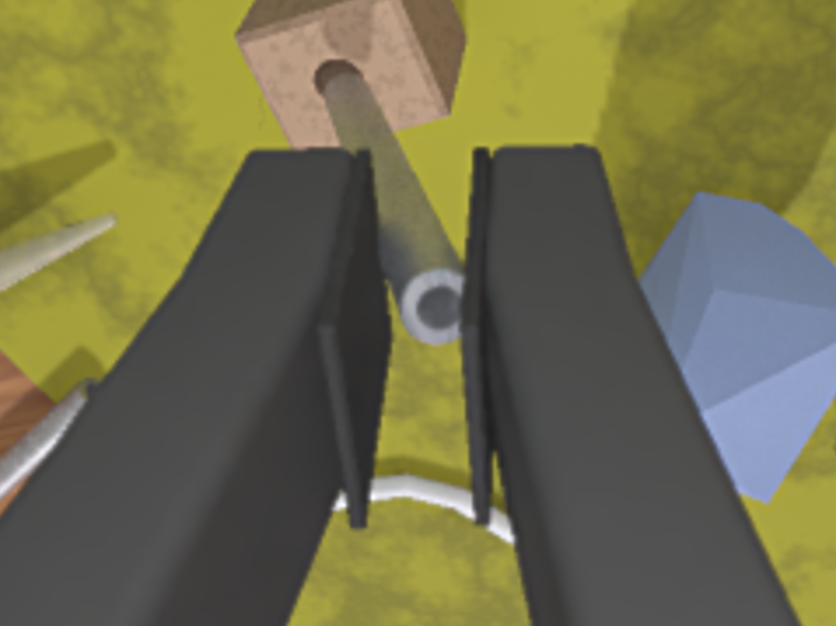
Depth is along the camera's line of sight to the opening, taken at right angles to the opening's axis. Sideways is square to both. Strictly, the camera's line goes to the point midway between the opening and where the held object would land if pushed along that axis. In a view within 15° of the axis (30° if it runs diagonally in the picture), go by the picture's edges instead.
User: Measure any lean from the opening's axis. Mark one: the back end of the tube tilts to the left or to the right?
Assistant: right
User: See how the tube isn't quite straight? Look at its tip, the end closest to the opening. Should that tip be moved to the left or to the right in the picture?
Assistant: Right
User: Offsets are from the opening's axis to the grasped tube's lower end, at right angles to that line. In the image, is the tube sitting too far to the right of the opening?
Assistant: Yes
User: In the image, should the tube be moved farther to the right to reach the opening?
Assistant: No
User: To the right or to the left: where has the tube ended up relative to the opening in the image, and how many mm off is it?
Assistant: To the right, 1.7 mm
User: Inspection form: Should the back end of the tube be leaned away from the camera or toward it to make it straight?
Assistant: The back end should be leaned 19.6° away from the camera.
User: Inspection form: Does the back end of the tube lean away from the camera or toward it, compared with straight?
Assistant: The back end leans 19.6° toward the camera.
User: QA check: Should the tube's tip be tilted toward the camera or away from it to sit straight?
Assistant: The tip should be tilted 19.6° toward the camera.
